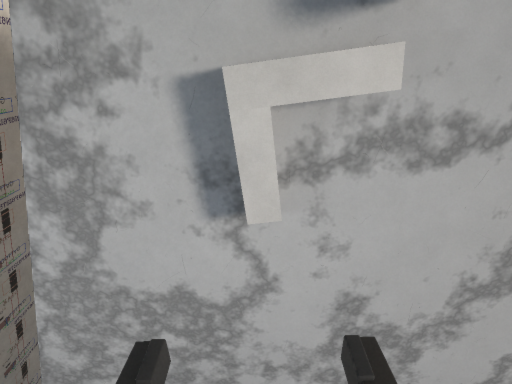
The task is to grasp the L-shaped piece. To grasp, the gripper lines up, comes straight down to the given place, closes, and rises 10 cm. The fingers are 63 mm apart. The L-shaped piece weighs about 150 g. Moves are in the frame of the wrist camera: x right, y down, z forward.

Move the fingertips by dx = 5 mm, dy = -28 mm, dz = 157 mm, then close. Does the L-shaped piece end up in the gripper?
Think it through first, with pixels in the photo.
Open fingertips: [227, 224] and [295, 222]
Their height above the table: 8 mm
Way in: clear.
Between the pads: nothing. They close 7 mm to the side of it.
Answer: No.

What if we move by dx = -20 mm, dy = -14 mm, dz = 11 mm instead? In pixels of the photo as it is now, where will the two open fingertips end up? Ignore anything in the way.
[128, 301] and [283, 297]

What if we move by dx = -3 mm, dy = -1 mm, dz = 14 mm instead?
[172, 327] and [323, 323]

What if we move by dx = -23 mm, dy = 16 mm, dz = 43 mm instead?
[150, 332] and [271, 329]

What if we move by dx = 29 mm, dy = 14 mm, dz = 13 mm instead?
[249, 365] and [403, 362]
